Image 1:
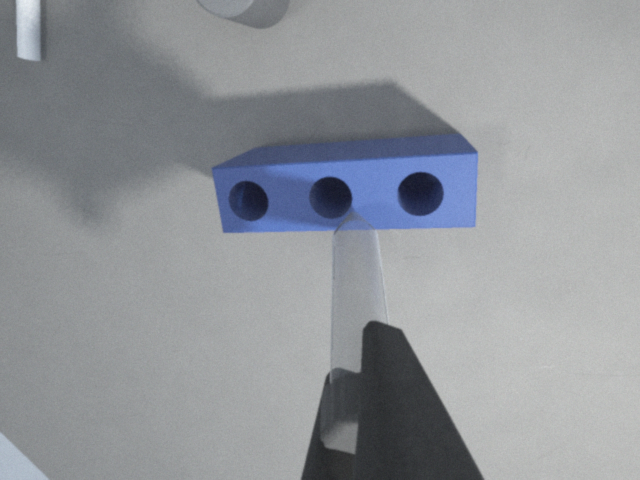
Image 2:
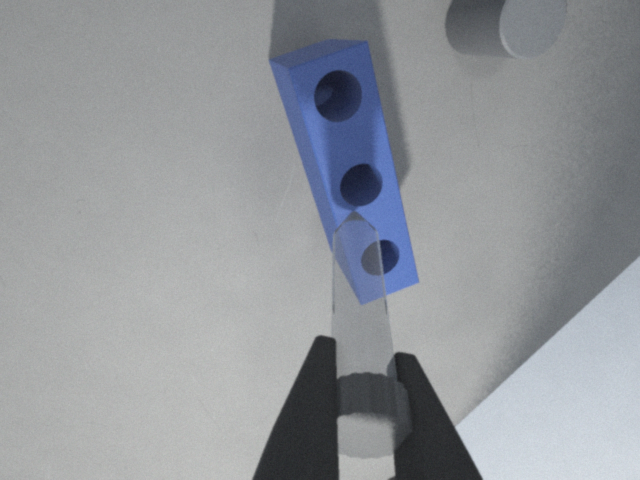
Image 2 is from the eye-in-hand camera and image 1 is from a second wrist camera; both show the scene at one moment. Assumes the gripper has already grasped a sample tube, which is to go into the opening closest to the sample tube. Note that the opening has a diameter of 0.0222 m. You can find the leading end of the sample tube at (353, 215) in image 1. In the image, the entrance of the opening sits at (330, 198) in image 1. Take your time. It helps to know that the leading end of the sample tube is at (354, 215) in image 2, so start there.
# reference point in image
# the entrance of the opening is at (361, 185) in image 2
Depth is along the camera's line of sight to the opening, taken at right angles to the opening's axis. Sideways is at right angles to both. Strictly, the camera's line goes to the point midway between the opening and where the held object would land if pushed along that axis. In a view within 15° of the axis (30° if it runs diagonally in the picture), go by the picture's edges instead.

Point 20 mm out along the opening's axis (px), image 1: (323, 209)
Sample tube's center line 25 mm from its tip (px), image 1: (355, 247)
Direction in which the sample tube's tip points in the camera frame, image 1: [0.03, -0.61, 0.79]
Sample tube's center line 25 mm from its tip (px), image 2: (356, 247)
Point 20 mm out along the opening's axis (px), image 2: (375, 199)
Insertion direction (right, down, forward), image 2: [-0.23, -0.43, 0.88]
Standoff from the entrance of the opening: 4.5 mm
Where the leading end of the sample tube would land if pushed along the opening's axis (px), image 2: (351, 212)
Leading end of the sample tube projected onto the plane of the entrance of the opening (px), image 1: (354, 213)
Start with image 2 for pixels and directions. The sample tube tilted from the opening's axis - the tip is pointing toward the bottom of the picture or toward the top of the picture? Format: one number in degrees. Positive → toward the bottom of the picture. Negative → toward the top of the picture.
-12
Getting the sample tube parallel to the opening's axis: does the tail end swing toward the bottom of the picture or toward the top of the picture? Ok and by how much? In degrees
12° up
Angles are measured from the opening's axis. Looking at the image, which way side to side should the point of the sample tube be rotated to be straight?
Left
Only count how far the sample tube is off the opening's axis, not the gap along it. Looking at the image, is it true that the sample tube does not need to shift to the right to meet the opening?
No
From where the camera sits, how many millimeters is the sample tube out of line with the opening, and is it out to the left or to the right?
4.6 mm, to the left
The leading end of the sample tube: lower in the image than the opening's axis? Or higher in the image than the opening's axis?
Lower
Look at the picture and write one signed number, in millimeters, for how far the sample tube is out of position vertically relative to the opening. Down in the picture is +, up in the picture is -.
+13.8 mm
